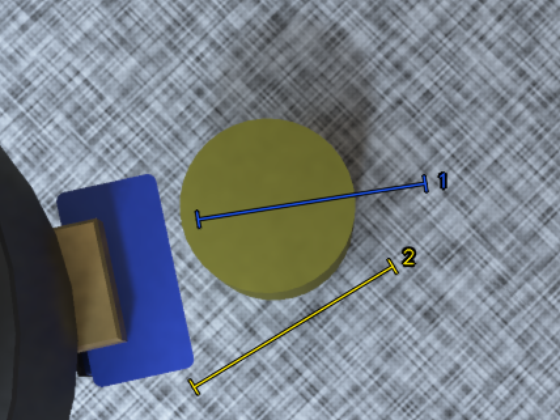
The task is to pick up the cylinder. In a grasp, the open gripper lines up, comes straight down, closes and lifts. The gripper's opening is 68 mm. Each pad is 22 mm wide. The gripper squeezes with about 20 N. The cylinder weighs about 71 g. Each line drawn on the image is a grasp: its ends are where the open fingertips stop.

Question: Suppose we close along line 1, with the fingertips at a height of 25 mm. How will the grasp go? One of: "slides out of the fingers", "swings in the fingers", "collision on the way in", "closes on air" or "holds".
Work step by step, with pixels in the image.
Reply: Open fingertips: (198, 219) and (425, 183)
Way in: a finger hits the cylinder at (196, 250).
Answer: collision on the way in
